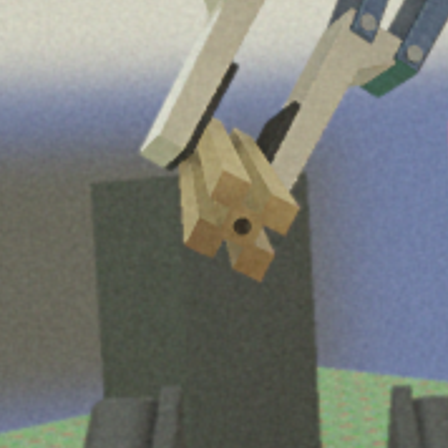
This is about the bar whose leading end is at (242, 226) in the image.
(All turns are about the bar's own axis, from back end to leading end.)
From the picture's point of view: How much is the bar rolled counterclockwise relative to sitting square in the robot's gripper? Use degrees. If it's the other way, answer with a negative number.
+4.4
